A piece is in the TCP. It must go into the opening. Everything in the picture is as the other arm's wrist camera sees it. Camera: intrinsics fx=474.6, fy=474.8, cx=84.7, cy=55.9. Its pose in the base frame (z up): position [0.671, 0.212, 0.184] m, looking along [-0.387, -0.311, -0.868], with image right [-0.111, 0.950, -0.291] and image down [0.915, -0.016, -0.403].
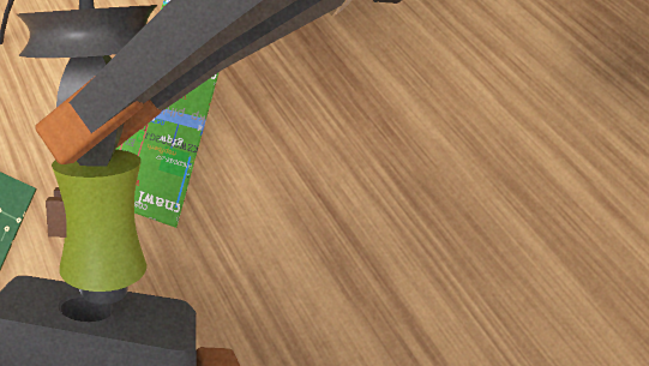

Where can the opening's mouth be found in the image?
[85, 307]
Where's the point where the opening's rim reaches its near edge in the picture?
[84, 320]
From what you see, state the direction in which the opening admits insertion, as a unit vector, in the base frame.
[0.93, -0.05, -0.37]
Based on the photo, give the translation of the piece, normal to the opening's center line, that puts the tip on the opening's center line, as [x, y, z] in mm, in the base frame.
[0.9, -3.7, 2.9]
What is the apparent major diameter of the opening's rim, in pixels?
50 px
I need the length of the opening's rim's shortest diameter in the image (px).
25 px
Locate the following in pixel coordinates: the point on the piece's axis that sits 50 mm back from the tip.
[92, 95]
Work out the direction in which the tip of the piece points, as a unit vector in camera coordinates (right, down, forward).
[0.06, 0.99, 0.09]
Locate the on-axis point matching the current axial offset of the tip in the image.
[86, 292]
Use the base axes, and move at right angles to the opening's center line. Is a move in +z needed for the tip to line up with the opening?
yes
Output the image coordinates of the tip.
[104, 290]
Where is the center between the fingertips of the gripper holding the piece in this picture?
[73, 144]
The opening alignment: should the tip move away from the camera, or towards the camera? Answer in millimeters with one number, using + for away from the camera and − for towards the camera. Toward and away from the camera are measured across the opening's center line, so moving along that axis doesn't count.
-1.9
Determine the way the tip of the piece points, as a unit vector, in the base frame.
[0.87, 0.02, -0.50]
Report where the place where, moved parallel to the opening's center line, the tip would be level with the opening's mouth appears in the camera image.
[103, 304]
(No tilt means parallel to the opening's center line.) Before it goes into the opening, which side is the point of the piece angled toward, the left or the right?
It's angled toward the right.
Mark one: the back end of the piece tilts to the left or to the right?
left
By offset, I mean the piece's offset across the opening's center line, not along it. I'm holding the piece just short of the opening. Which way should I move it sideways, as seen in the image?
Left.
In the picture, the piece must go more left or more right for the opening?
More left
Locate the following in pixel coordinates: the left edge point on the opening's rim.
[60, 305]
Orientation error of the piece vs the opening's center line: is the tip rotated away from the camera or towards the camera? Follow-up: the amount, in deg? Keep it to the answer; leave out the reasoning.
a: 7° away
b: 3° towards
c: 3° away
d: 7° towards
a
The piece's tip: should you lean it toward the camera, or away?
toward
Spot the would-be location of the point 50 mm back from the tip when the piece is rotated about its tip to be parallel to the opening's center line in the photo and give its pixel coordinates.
[113, 92]
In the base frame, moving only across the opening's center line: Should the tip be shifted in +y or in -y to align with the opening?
-y
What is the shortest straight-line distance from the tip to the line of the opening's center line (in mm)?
4.8 mm
